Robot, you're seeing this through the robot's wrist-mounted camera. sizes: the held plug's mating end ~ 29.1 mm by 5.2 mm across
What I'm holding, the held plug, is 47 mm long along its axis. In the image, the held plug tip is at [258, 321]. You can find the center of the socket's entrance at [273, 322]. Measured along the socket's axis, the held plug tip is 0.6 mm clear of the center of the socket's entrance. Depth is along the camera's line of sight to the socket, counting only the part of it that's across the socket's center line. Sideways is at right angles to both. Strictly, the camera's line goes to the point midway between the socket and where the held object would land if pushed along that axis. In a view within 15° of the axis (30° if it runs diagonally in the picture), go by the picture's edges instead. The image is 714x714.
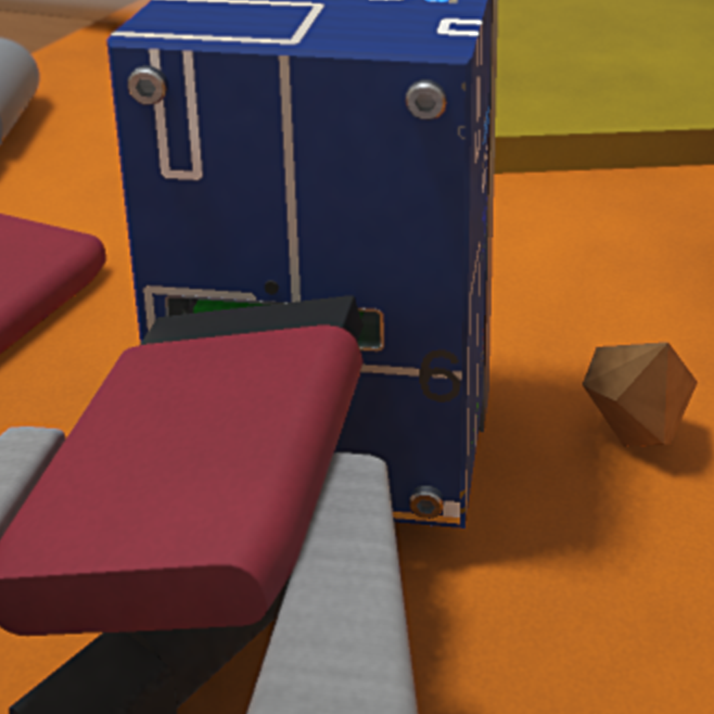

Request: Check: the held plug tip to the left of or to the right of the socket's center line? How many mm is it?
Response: Left, 2 mm
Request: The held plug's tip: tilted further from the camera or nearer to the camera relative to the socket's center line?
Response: Nearer
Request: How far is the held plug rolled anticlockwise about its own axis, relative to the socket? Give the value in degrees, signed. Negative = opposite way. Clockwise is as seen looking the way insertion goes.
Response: 12.9
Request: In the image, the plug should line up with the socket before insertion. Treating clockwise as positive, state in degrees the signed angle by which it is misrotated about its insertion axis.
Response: -12.9°
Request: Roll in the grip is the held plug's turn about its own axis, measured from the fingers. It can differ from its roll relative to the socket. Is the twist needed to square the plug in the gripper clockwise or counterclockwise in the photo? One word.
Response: clockwise
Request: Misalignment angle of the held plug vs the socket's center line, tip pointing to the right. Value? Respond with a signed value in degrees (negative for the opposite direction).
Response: 0.7
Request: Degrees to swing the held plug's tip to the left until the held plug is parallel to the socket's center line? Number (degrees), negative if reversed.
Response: 0.7
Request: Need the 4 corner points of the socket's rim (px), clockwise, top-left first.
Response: [167, 296], [380, 311], [380, 348], [171, 332]
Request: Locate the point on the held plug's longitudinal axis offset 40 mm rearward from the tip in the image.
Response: [147, 547]
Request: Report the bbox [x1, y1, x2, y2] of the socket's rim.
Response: [167, 296, 380, 348]
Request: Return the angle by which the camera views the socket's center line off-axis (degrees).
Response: 37.7 degrees
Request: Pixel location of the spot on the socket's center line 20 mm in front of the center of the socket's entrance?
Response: [231, 418]
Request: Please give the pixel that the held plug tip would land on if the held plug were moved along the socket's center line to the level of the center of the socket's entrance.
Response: [260, 318]
